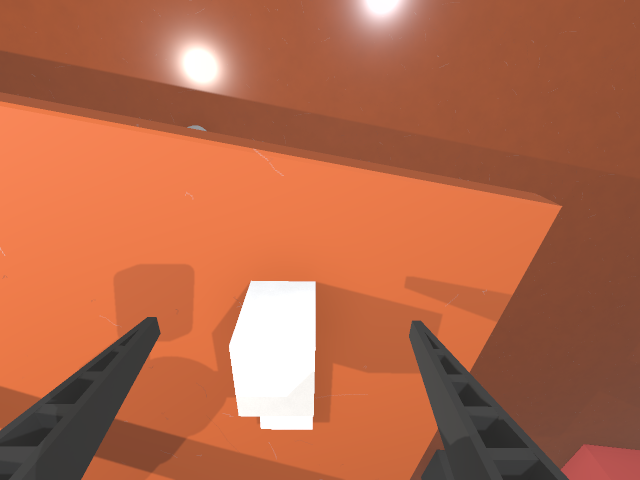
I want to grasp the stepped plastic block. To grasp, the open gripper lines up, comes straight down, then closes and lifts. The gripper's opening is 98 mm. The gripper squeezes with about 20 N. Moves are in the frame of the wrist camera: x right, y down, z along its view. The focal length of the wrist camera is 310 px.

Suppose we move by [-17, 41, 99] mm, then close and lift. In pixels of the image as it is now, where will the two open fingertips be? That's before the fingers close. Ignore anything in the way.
[207, 345] and [346, 347]

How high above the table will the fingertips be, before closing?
13 mm

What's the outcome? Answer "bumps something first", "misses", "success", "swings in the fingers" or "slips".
success
